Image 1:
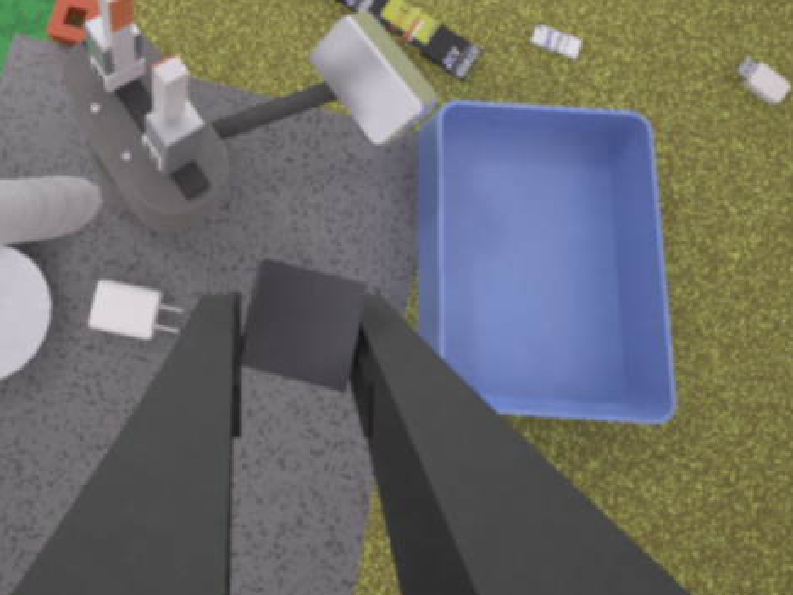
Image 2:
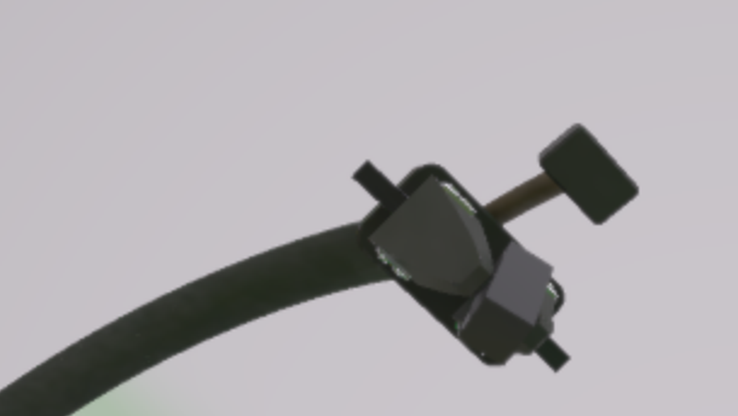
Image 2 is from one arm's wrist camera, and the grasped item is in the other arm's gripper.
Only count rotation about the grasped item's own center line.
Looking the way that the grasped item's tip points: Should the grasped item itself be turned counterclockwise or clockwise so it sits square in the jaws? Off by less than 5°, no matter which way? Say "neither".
Counterclockwise
